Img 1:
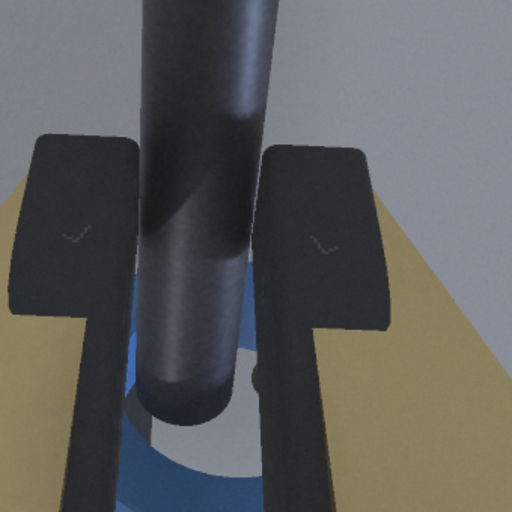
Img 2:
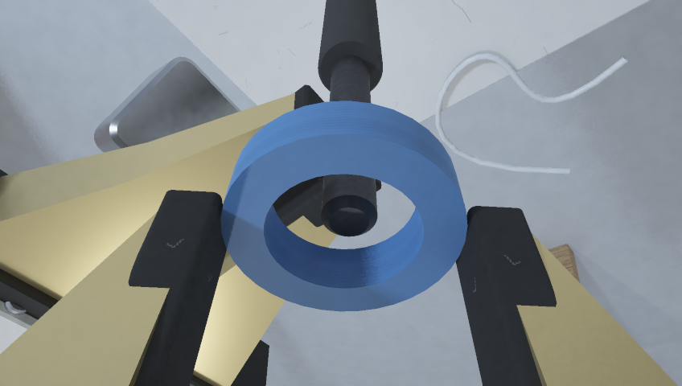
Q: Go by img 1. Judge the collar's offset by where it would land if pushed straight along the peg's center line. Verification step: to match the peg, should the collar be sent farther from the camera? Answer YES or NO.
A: NO

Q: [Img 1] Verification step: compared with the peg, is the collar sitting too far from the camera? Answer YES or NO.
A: YES

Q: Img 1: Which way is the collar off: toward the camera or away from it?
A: Away from the camera, 2.8 mm.

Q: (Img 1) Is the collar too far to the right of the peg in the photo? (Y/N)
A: Y

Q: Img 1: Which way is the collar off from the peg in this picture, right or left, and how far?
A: Right, 4.1 mm

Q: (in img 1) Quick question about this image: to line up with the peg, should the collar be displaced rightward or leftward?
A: It should be displaced leftward.
